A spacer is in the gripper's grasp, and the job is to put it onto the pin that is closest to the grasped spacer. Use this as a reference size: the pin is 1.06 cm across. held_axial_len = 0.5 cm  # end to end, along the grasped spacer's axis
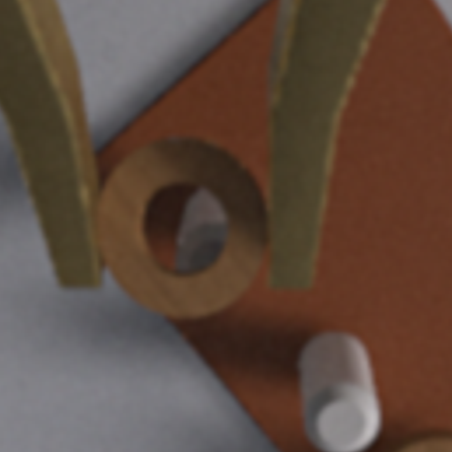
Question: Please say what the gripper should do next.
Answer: Tilt the spacer's tail end 2.2 degrees right and 6.7 degrees toward the bottom of the picture, pivoting on its leading end. Move the spacer 3.6 mm right and 5.6 mm toward the bottom of the picture. Then push it straight on.

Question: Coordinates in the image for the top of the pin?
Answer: (214, 266)

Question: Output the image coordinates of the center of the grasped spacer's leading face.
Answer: (185, 225)

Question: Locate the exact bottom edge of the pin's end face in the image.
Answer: (215, 292)

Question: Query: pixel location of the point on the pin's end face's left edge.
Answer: (188, 266)

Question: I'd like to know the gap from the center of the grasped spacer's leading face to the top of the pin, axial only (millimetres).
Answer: 1.4

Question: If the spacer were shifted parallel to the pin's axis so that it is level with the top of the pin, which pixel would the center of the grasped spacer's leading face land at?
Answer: (186, 223)
